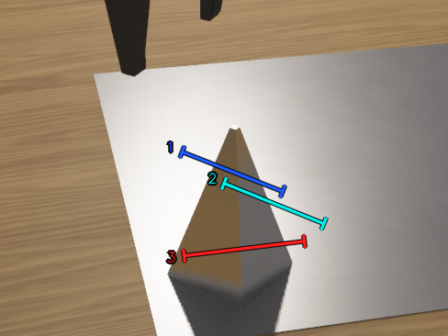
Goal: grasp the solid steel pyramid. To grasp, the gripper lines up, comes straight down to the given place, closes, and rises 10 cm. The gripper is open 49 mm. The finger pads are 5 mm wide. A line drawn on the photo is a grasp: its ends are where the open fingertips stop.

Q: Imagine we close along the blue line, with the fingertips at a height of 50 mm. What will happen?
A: It's held firmly, and lifts cleanly.
